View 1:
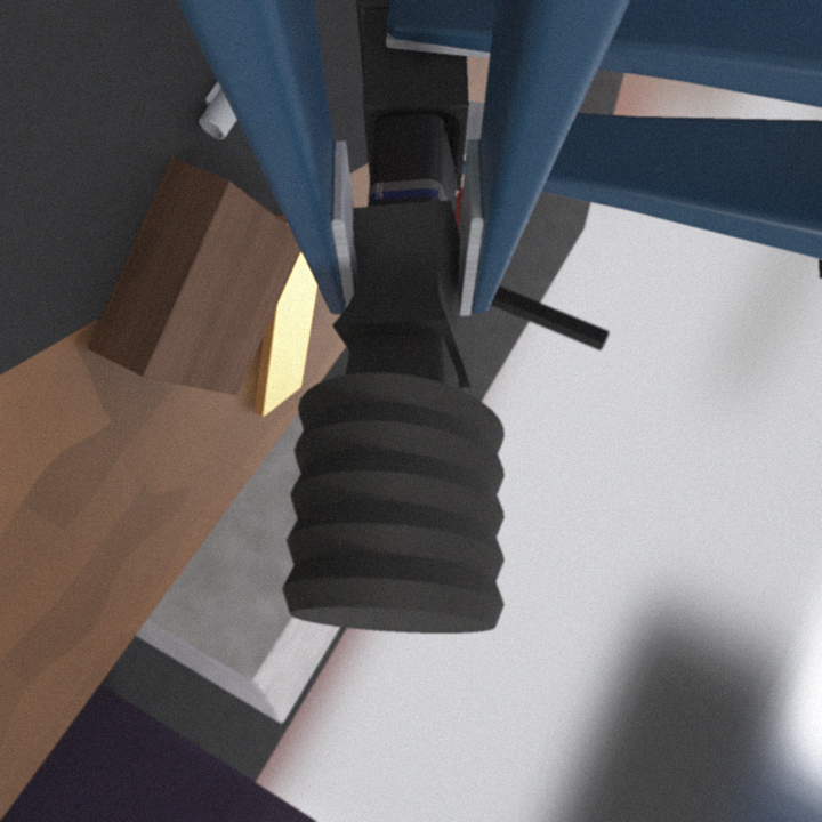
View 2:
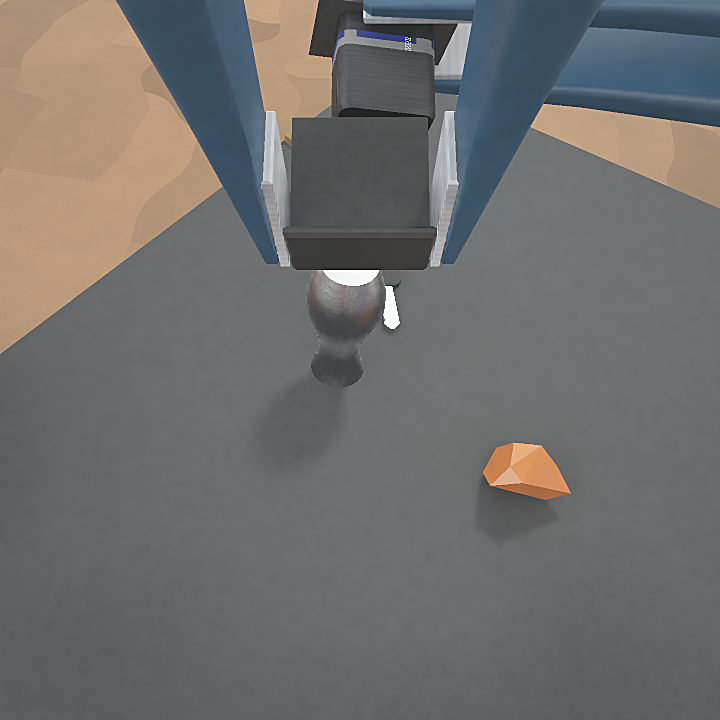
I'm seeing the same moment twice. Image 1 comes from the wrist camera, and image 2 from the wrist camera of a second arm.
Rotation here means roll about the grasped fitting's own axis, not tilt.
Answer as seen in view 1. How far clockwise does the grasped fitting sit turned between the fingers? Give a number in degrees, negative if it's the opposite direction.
-11
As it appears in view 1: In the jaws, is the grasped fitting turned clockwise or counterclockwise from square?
Counterclockwise
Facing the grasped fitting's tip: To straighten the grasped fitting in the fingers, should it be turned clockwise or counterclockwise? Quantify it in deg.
Counterclockwise, 11 deg
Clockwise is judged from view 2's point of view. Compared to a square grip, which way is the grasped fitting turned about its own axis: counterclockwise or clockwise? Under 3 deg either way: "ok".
Clockwise
